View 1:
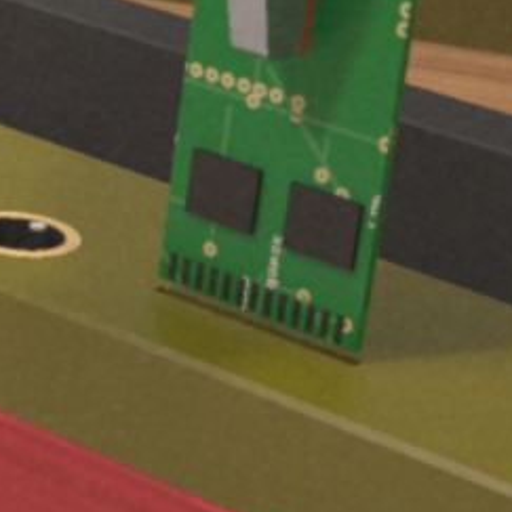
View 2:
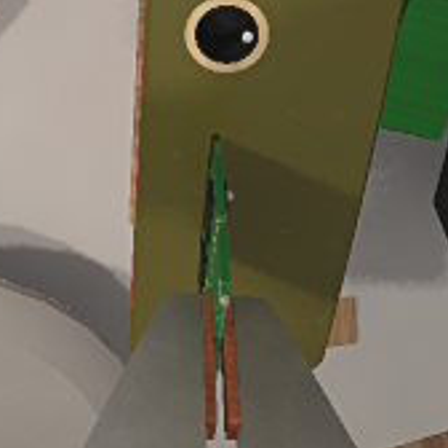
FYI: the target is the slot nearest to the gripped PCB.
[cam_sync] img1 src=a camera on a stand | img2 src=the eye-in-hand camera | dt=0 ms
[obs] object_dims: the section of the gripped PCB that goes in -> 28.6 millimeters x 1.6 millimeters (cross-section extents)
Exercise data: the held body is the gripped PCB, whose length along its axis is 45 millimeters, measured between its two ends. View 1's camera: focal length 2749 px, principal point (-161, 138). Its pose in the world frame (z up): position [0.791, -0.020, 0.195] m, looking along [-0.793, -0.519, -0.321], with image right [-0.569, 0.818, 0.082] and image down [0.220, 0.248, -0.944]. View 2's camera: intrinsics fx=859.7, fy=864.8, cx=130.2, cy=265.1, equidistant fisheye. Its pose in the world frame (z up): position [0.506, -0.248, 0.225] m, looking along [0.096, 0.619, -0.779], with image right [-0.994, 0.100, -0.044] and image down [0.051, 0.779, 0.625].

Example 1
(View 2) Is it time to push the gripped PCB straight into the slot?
Yes. It's lined up and straight, so slide it straight in.
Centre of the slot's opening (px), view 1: (255, 324)
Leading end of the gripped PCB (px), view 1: (257, 313)
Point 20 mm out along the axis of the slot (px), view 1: (277, 168)
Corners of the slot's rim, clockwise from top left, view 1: (154, 289), (163, 285), (361, 361), (353, 365)
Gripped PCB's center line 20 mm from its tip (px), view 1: (280, 157)
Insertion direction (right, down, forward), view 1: [-0.08, 0.94, 0.32]
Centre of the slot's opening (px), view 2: (210, 194)
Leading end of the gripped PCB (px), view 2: (210, 198)
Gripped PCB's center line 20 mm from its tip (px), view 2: (213, 257)
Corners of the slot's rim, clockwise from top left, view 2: (212, 135), (221, 135), (208, 248), (200, 247)
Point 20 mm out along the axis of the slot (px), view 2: (213, 251)
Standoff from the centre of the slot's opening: 1.5 mm
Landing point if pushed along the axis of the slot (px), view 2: (210, 194)
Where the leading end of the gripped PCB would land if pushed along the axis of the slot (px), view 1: (255, 324)
